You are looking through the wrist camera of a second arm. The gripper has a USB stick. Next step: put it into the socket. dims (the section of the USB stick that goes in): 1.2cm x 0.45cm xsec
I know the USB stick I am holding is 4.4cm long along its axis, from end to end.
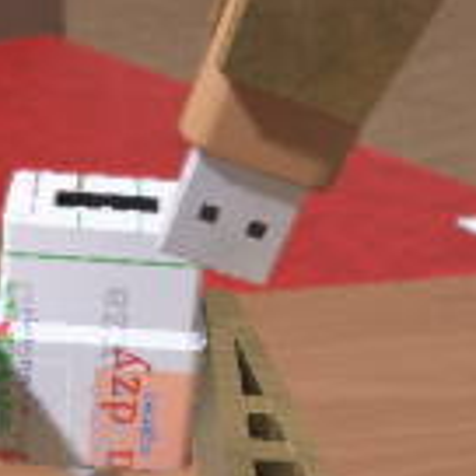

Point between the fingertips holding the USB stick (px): x=278, y=77

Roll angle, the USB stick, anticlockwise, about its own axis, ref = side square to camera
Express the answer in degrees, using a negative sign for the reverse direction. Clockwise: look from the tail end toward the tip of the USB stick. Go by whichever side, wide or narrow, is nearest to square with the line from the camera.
13.7

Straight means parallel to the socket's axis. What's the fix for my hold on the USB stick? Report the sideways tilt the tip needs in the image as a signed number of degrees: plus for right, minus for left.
15.7°

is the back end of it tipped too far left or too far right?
right
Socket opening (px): x=107, y=202
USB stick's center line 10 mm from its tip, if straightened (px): x=221, y=172
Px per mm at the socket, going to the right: 8.1
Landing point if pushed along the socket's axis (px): x=208, y=275
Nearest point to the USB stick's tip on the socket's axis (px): x=108, y=188
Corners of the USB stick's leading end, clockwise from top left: x=156, y=235, x=259, y=269, x=264, y=287, x=158, y=251
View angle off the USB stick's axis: 69.6 degrees
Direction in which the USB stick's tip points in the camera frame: [-0.34, 0.85, 0.41]

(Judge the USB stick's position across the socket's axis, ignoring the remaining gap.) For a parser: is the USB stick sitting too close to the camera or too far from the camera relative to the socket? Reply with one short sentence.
It is too close to the camera.

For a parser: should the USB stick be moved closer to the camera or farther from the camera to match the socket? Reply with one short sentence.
It should be moved farther from the camera.
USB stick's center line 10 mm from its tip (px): x=246, y=177
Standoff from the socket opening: 1.8 mm
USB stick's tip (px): x=210, y=260
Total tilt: 16.0 degrees
